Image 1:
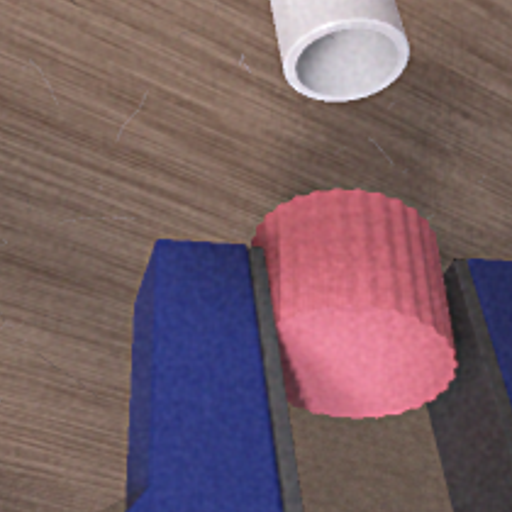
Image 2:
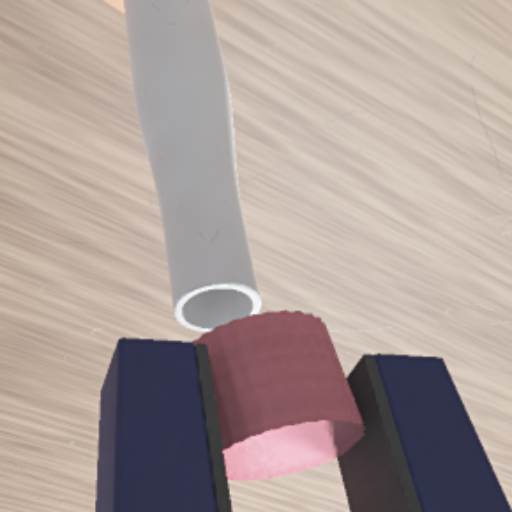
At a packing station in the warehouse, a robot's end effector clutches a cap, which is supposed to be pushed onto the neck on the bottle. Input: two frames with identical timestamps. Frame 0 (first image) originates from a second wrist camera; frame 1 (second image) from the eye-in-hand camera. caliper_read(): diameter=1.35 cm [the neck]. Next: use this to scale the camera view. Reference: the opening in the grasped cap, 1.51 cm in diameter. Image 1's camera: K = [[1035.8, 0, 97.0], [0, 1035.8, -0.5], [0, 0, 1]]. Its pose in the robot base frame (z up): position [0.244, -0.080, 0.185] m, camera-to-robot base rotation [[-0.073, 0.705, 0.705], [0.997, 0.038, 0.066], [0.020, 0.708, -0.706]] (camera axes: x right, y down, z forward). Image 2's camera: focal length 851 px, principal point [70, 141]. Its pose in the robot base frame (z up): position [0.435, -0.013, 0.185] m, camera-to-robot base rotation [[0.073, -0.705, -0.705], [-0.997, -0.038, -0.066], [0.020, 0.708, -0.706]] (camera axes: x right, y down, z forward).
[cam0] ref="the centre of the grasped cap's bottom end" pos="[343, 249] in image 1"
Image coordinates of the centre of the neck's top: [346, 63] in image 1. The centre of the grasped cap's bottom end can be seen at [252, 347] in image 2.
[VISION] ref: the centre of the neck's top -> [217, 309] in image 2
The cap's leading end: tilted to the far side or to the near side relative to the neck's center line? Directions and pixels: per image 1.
Far side
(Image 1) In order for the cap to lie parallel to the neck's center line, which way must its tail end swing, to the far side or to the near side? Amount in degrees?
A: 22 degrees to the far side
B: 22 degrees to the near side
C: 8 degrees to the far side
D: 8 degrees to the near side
C
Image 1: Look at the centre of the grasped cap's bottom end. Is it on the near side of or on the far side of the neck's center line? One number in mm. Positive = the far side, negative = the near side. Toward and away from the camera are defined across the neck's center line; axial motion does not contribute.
12.5
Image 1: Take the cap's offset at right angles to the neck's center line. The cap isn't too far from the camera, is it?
Yes, it is.
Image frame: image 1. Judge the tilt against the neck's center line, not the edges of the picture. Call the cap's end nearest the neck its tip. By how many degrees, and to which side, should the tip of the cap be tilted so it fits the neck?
6° to the left
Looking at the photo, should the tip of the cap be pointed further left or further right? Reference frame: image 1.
It should be pointed further left.
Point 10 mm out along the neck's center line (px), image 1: [365, 137]
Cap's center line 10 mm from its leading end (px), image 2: [276, 421]
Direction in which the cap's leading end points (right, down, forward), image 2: [-0.16, -0.77, 0.62]
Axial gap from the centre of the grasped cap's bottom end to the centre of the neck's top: 14.8 mm
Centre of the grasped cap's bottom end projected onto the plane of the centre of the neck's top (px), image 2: [235, 256]
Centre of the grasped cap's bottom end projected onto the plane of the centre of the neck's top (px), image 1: [319, 138]
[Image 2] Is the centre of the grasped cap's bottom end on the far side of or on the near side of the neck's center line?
Near side
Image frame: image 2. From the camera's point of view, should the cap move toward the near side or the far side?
Toward the far side.
